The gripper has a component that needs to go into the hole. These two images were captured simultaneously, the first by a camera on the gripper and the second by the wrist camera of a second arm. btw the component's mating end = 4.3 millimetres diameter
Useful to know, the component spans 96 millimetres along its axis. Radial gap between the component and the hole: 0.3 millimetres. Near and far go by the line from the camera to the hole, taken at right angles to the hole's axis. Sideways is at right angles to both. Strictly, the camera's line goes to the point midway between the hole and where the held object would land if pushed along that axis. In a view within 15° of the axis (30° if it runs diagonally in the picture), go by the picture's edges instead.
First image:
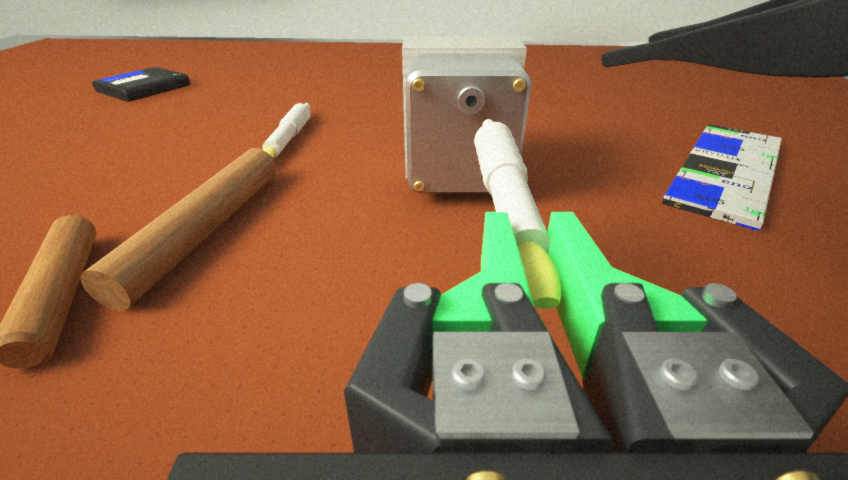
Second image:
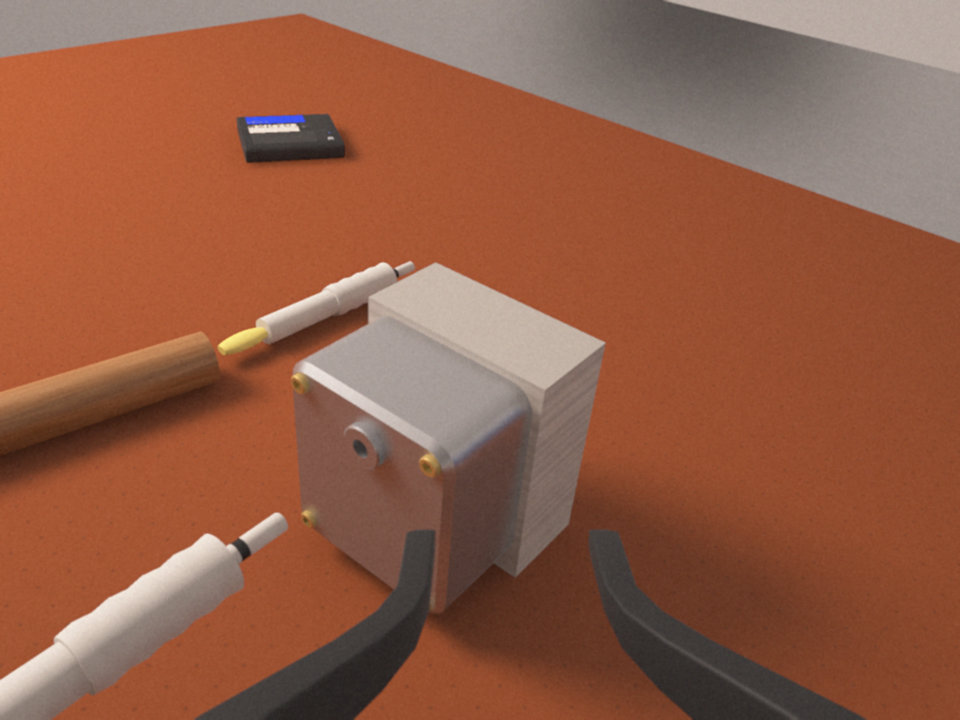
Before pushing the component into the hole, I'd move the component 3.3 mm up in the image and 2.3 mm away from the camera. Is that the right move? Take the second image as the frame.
Yes. It's already straight, so go ahead.
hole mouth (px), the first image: (471, 101)
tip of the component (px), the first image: (488, 124)
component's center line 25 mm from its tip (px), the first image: (497, 152)
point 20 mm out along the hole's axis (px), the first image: (475, 117)
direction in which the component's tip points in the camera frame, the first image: [0.00, -0.58, 0.82]
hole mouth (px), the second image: (360, 448)
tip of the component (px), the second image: (281, 521)
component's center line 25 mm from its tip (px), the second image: (177, 594)
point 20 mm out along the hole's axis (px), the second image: (293, 494)
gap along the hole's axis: 26.7 mm
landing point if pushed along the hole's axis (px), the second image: (372, 457)
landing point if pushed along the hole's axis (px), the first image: (480, 101)
